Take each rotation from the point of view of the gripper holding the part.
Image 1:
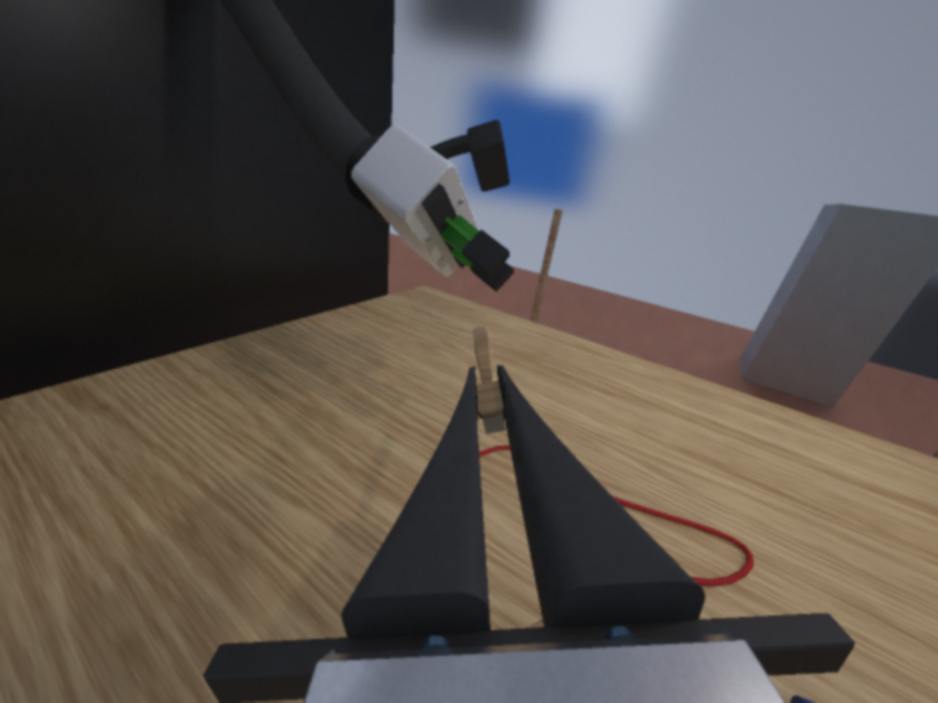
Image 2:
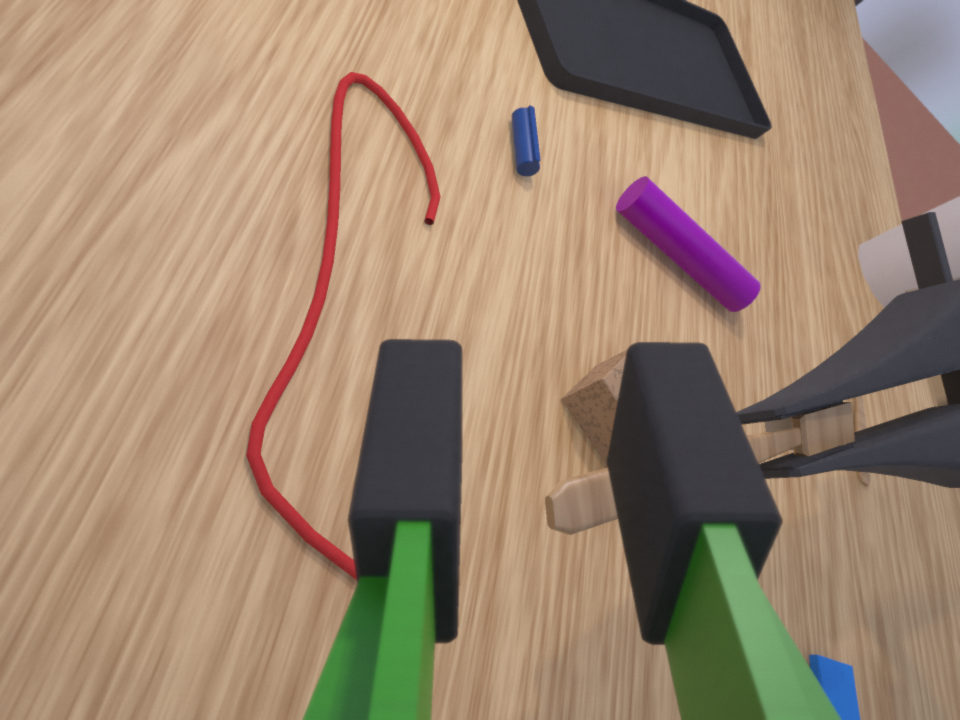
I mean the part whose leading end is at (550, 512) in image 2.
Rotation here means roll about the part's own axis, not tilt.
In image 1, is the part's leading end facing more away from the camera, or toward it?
away
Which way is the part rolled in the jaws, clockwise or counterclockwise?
counterclockwise
